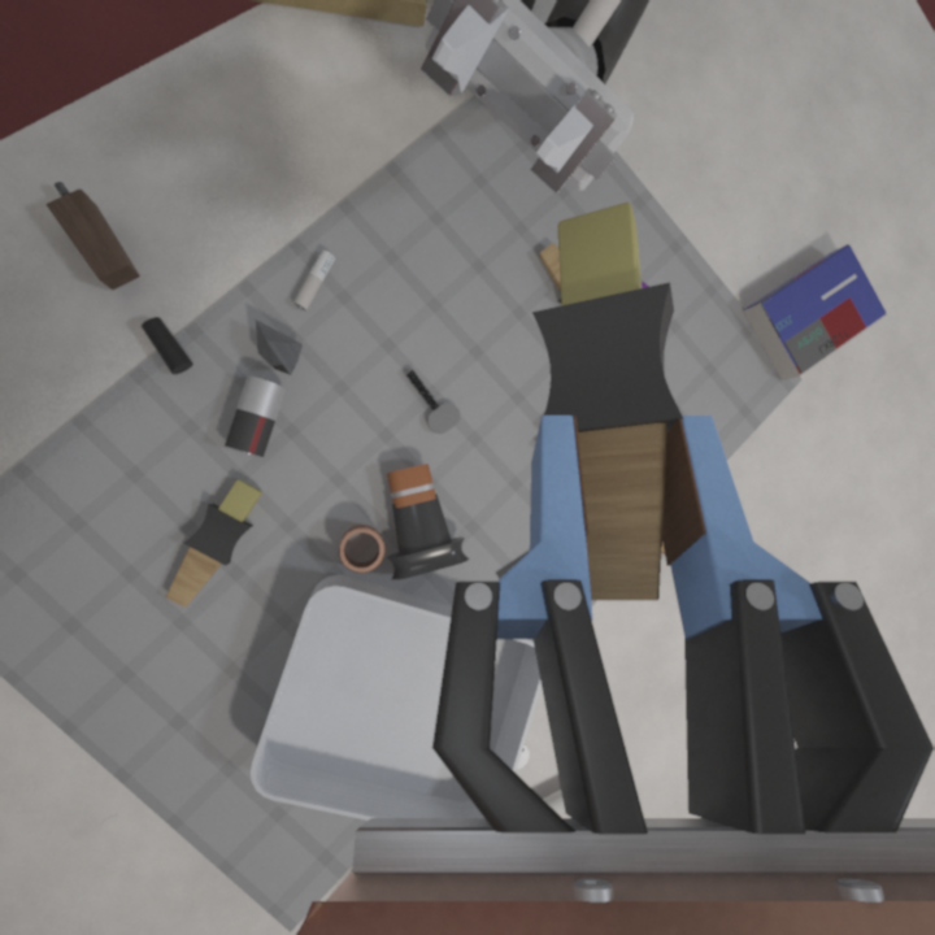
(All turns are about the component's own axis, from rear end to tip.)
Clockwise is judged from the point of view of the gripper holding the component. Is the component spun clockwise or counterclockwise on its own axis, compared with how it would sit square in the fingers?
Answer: counterclockwise

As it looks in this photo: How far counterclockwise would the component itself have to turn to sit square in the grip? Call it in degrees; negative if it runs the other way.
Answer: -24

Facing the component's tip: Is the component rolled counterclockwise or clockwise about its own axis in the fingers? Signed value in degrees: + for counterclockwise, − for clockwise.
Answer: -24
